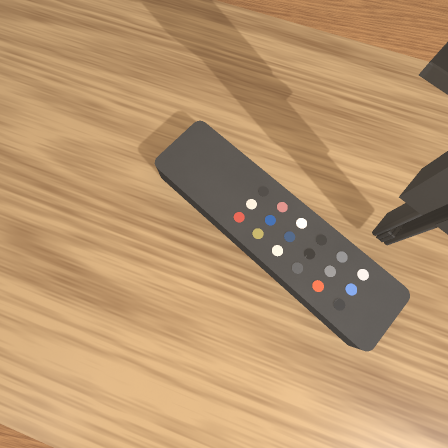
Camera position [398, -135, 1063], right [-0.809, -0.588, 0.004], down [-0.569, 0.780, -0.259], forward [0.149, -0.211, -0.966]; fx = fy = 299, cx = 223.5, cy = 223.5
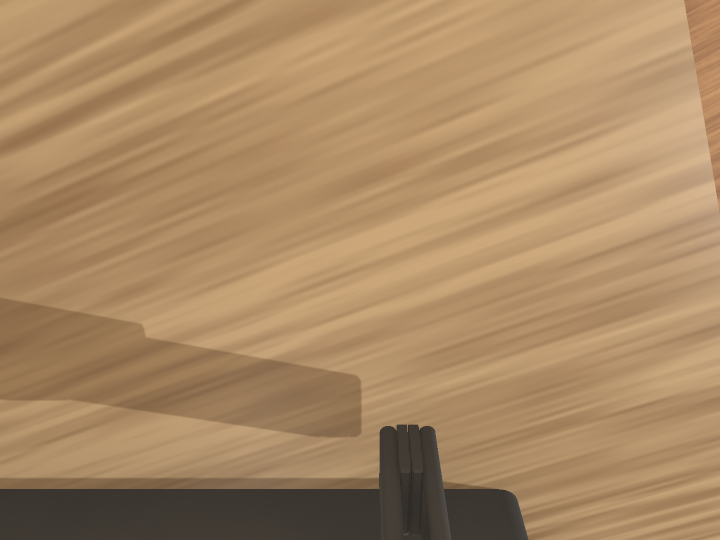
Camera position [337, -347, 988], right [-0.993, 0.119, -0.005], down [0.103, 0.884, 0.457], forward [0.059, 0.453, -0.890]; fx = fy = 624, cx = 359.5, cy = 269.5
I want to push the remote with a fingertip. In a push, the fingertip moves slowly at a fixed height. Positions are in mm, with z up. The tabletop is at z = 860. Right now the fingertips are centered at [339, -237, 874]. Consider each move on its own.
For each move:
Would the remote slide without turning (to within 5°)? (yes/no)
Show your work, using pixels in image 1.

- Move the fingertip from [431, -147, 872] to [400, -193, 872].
Center of mass: [272, 228]
Path: [192, 258] to [271, 229]
Looking along the push, its line passes 1 mm right of the center of mass.
That leaves almost no lever to turn it.
Answer: yes

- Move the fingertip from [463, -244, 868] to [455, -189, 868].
Center of mass: [272, 228]
Path: [238, 128] to [202, 190]
Looking along the push, its line passes 55 mm right of the center of mass.
Pushing on the right turns it counterclockwise.
Answer: no

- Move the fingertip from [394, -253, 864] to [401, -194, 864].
Center of mass: [272, 228]
Path: [323, 171] to [270, 229]
The line of the push goes through the center of mass.
That leaves almost no lever to turn it.
Answer: yes

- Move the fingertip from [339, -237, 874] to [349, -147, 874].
Center of mass: [272, 228]
Path: [387, 229] to [300, 337]
Looking along the push, its line passes 56 mm left of the center of mass.
Pushing on the left turns it clockwise.
Answer: no

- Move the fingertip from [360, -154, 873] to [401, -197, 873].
Center of mass: [272, 228]
Path: [292, 317] to [274, 222]
Looking along the push, its line passes 1 mm right of the center of mass.
The fingertip meets that side 50° from head-on, so it slides along it, and the force ends up right of the center of mass.
That turns it counterclockwise.
Answer: no

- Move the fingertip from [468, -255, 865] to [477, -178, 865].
Center of mass: [272, 228]
Path: [241, 116] to [168, 186]
Looking along the push, its line passes 74 mm right of the center of mass.
Pushing on the right turns it counterclockwise.
Answer: no
